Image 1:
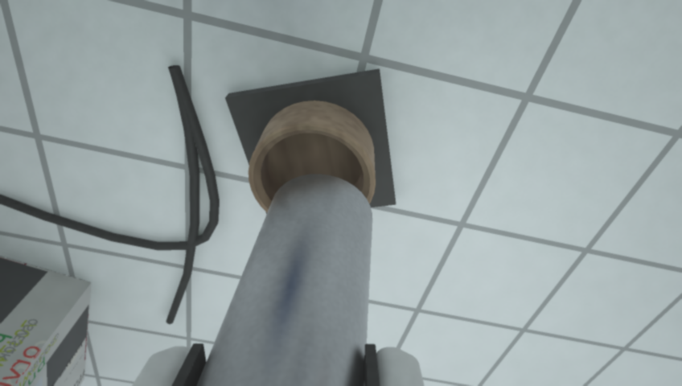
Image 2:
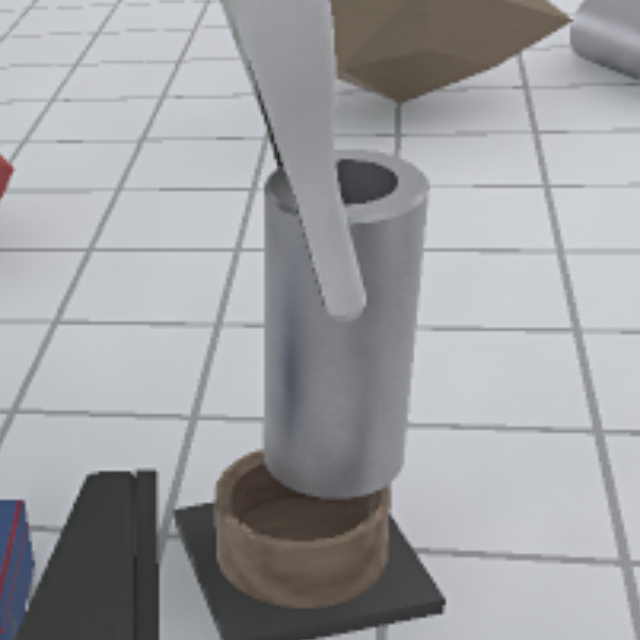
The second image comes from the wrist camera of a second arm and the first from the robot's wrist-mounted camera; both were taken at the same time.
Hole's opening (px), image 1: [311, 183]
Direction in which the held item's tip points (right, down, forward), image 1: [0.09, -0.58, 0.81]
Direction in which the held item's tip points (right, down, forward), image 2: [0.09, 0.78, 0.61]
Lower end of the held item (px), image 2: [333, 454]

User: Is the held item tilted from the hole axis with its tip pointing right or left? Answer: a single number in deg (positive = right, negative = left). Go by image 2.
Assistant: -1

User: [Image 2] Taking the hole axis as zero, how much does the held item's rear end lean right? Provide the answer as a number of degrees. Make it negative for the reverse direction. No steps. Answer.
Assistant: 1
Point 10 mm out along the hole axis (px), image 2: [301, 441]

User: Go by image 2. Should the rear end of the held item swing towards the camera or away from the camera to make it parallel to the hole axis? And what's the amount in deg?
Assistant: Away, 3°

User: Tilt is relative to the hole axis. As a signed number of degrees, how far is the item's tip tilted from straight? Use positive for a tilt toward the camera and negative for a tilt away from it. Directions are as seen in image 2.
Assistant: -3°

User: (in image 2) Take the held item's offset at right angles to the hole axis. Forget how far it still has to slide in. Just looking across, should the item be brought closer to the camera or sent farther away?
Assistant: closer

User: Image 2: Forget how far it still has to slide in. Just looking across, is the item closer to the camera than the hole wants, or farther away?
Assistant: farther away
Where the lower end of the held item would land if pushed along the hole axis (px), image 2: [332, 479]
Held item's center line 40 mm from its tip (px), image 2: [343, 236]
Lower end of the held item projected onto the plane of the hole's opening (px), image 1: [323, 203]
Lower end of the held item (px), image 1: [321, 217]
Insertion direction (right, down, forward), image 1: [0.04, -0.57, 0.82]
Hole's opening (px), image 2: [300, 490]

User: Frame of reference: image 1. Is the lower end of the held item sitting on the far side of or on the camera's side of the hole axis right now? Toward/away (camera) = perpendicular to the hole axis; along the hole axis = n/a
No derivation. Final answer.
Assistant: Far side

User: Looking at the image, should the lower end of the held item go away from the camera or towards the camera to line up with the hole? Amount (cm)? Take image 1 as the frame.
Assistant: Towards, 0.51 cm

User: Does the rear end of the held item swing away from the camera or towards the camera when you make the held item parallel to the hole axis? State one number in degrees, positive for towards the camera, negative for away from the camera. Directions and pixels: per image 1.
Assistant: 1

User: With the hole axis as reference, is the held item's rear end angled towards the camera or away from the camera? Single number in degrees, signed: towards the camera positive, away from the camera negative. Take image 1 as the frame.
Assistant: -1
